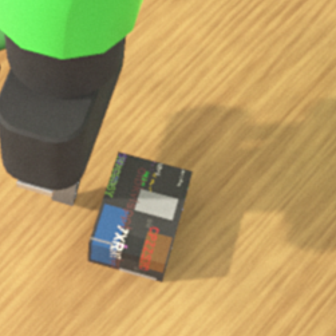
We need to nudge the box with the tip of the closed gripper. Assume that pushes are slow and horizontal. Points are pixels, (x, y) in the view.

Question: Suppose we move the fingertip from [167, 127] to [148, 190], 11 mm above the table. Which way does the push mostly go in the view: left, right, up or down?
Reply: down

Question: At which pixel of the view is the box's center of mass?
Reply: [140, 216]

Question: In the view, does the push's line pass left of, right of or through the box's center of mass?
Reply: Through it

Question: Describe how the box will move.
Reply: It slides along with almost no turn.
